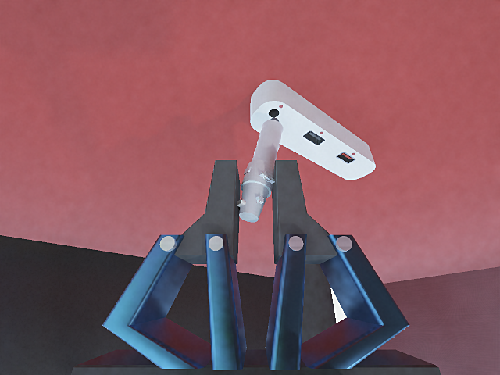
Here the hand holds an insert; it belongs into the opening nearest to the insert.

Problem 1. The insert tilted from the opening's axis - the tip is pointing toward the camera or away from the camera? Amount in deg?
Away, 4.5°

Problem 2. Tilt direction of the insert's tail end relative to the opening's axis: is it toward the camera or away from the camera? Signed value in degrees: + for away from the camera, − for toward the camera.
-4.5

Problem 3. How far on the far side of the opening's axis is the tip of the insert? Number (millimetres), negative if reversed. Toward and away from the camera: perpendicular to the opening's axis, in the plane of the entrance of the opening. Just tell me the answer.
-1.3

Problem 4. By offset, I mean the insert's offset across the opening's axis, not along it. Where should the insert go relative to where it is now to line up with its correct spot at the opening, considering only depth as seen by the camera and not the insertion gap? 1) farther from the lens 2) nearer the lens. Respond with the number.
1

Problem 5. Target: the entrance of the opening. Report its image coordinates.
[273, 113]

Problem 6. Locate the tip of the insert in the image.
[274, 121]

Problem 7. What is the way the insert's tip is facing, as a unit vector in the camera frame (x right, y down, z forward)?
[0.22, -0.79, 0.57]

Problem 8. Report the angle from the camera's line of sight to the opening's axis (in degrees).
40.4°

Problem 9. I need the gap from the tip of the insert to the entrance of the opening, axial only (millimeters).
7.7 mm

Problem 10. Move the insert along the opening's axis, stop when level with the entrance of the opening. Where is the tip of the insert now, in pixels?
[273, 111]

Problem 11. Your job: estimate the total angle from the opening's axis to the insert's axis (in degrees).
13.0°
